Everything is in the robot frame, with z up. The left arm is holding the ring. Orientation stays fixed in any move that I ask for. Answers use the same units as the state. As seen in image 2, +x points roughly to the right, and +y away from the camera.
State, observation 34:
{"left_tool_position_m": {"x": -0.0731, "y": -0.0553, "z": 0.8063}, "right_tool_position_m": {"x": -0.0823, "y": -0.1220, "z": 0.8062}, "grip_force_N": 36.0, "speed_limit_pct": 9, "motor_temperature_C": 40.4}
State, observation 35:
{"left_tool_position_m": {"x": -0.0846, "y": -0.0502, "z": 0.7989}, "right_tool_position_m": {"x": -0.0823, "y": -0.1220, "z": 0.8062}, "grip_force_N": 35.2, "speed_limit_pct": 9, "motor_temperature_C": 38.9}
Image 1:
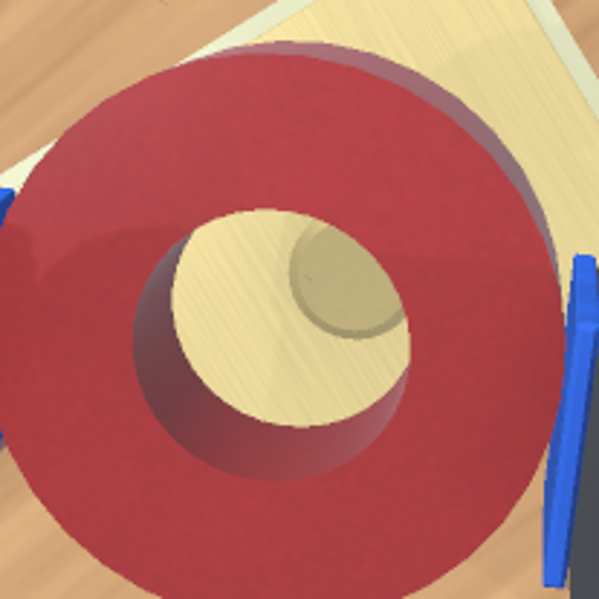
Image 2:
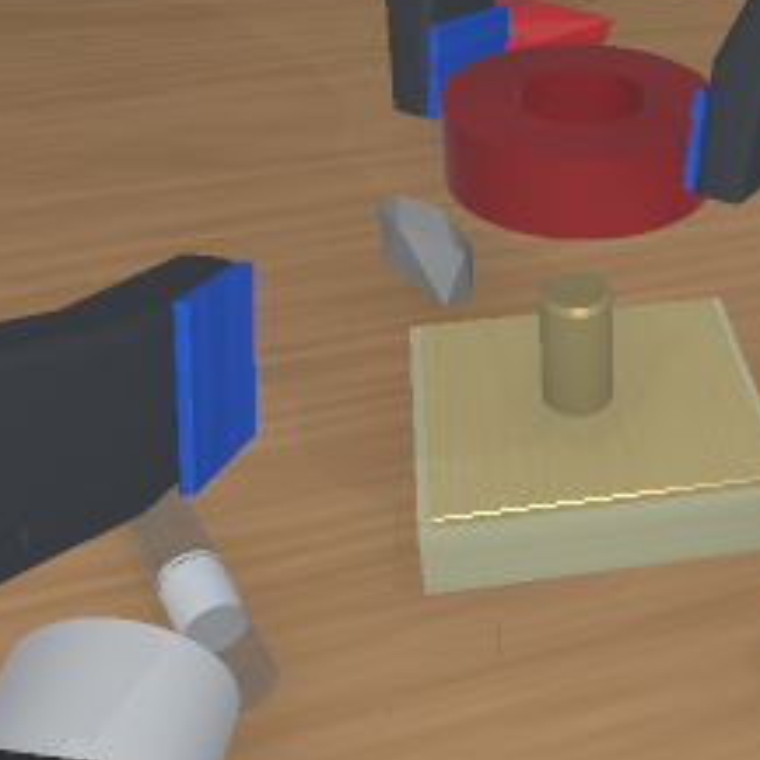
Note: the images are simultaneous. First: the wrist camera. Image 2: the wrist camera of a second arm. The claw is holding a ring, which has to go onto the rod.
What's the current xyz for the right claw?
{"x": -0.0823, "y": -0.1220, "z": 0.8062}
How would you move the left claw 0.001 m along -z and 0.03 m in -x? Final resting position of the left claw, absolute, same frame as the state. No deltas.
{"x": -0.1146, "y": -0.0502, "z": 0.7979}
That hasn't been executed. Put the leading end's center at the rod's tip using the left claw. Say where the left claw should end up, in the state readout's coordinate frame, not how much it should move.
{"x": -0.0858, "y": -0.0477, "z": 0.7725}
